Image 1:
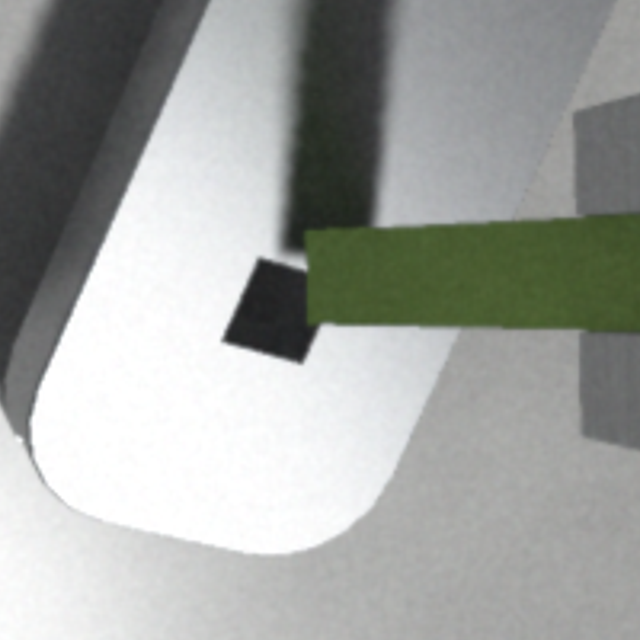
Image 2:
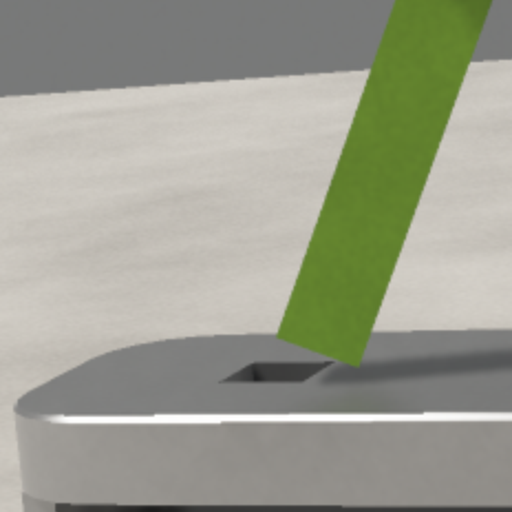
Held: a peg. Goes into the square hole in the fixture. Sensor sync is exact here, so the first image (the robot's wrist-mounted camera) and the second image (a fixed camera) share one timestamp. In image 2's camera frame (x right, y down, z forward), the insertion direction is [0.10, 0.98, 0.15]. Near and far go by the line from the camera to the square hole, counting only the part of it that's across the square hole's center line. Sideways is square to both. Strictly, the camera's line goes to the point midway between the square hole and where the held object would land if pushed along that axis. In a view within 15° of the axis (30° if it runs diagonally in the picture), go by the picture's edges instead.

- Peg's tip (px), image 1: (347, 277)
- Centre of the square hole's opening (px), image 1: (280, 311)
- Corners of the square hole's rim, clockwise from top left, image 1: (258, 256), (342, 280), (303, 365), (219, 342)
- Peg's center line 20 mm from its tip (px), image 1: (487, 275)
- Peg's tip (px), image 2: (321, 339)
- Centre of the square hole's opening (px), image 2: (277, 372)
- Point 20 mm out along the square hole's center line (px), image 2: (253, 136)
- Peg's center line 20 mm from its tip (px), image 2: (401, 117)
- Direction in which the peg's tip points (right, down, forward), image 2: [-0.30, 0.90, 0.32]
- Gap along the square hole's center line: 3 mm
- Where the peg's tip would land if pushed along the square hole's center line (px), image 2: (325, 377)
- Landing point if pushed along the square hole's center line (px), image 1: (332, 259)
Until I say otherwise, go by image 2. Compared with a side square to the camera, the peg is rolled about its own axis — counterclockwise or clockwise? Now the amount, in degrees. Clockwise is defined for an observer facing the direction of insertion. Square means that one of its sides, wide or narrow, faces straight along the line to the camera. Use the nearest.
0 degrees
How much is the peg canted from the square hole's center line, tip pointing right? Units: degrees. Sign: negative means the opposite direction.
-24
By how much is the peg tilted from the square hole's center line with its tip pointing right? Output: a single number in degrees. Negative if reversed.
-24
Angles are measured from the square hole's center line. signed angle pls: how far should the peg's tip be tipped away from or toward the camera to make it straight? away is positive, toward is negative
-10°
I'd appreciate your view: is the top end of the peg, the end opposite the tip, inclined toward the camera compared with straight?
Yes
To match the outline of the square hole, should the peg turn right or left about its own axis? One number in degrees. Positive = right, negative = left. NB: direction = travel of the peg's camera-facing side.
-15
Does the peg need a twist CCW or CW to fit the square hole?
It needs a 15° twist CW.
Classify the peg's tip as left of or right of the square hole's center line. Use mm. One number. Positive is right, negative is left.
4
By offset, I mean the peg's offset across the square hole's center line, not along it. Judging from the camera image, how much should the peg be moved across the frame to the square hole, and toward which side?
4 mm toward the left
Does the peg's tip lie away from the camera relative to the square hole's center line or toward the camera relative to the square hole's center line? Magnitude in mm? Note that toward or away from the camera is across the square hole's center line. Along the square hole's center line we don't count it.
4 mm toward
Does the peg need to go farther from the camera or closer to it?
Farther from the camera, by 4 mm.
